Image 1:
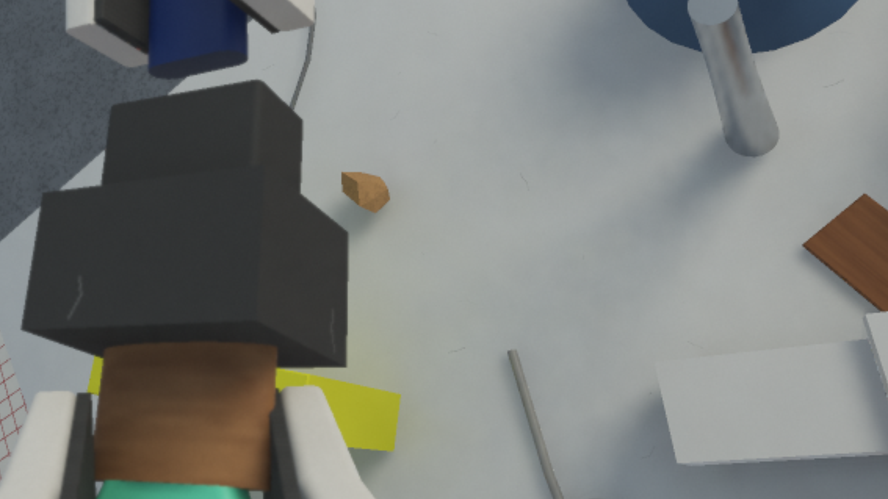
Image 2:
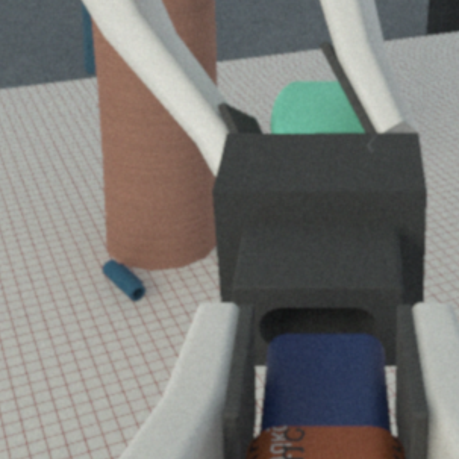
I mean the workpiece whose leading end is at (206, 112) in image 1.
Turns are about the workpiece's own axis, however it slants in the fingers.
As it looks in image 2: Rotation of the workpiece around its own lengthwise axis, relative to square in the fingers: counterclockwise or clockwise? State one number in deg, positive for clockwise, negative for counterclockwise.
30
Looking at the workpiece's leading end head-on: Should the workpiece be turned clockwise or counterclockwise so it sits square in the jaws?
Counterclockwise
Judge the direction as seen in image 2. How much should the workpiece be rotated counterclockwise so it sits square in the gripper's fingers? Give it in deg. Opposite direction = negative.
30
